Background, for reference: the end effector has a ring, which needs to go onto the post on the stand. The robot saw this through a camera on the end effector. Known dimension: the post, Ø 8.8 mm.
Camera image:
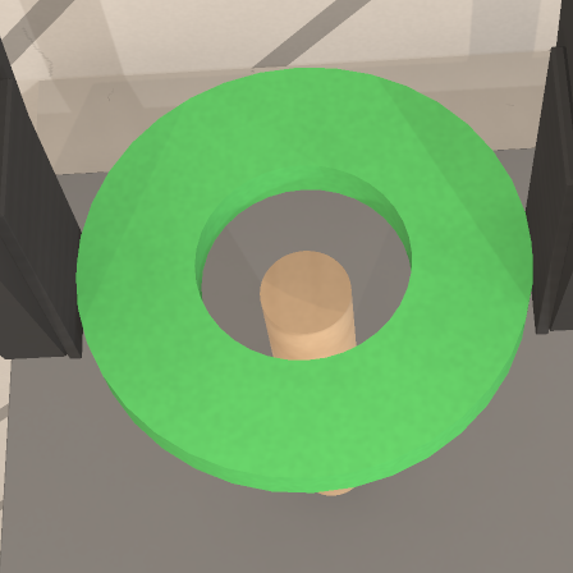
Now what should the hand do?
It's lined up and straight, so slide it straight on.
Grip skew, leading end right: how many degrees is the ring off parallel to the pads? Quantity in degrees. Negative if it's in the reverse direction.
0
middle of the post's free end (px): (305, 291)
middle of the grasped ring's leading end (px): (306, 281)
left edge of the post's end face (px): (260, 298)
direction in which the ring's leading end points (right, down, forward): [0.05, 0.38, 0.92]
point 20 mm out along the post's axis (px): (289, 187)
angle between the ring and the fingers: 0°
